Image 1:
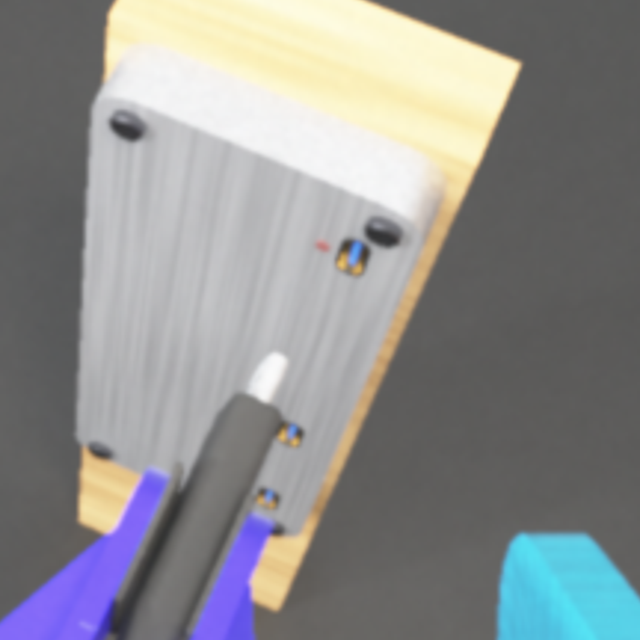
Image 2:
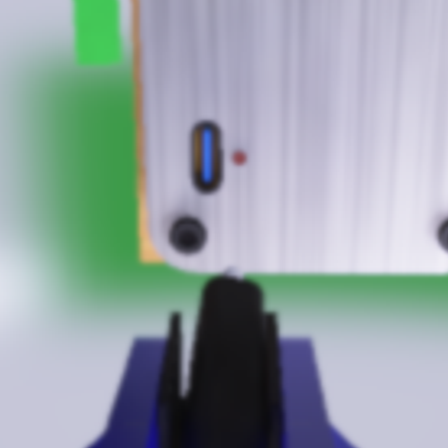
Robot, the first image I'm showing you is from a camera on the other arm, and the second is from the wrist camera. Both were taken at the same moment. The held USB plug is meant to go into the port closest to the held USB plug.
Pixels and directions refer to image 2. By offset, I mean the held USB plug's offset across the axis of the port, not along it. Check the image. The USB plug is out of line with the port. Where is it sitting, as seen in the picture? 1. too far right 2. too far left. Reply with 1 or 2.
1
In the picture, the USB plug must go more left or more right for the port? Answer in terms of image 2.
More left
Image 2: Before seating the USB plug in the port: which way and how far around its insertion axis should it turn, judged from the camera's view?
counterclockwise 11°
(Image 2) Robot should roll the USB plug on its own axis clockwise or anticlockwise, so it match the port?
anticlockwise
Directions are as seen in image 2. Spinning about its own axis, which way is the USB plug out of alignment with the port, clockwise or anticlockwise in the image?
It's out clockwise.
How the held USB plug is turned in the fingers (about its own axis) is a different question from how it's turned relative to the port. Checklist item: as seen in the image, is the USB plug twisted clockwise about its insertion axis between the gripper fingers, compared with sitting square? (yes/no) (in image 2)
Yes
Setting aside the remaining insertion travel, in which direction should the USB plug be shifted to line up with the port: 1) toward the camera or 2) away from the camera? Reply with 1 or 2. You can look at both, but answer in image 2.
1
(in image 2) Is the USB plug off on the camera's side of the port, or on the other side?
the other side
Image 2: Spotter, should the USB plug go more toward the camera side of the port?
Yes
